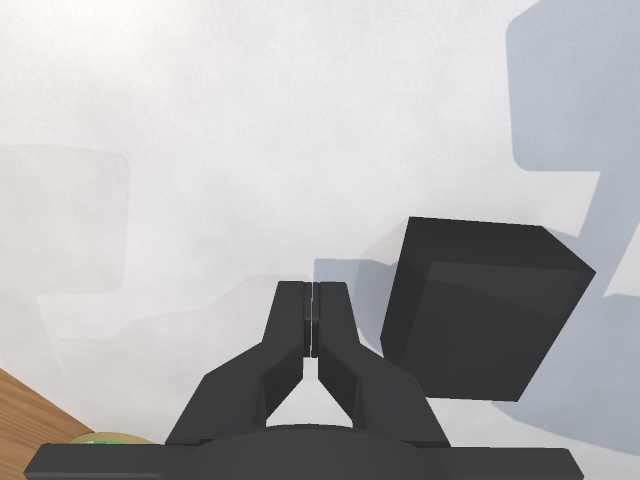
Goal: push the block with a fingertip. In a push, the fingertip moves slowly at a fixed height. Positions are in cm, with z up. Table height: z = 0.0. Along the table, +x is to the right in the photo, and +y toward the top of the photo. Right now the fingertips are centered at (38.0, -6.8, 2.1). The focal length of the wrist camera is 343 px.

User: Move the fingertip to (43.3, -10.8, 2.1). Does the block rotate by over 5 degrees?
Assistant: Yes

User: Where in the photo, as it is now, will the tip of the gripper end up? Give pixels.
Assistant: (442, 375)

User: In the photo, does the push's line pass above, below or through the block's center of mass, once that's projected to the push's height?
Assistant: Below it
